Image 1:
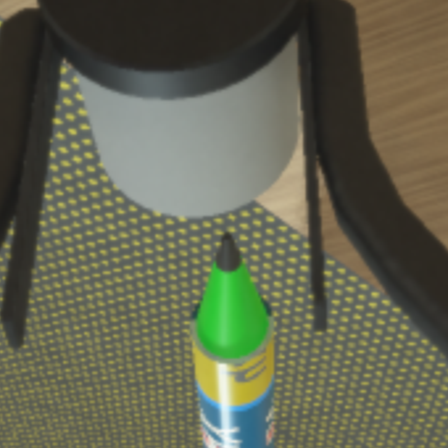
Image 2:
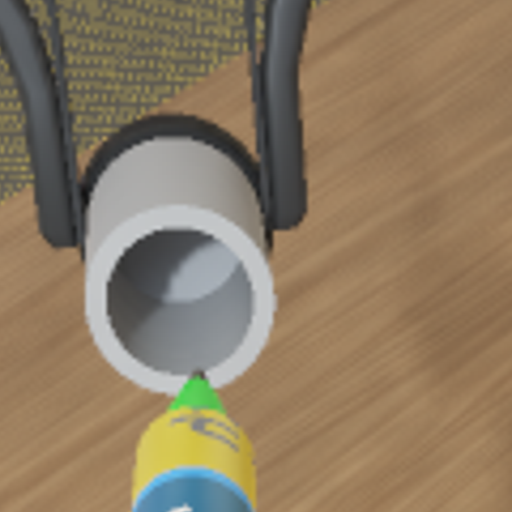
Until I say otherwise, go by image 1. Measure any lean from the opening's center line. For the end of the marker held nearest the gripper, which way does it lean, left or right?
left
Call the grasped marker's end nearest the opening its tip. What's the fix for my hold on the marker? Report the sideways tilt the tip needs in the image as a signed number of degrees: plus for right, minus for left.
-3°
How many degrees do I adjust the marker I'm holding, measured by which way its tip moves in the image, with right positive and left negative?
-3°
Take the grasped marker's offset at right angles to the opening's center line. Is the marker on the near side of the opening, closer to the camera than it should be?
Yes
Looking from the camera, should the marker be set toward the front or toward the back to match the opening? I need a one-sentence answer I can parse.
It should be set toward the back.
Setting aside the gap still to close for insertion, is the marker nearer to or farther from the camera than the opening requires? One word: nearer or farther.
nearer
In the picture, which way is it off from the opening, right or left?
right
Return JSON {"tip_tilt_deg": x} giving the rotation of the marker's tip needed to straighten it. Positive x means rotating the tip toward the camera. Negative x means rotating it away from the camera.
{"tip_tilt_deg": 2}
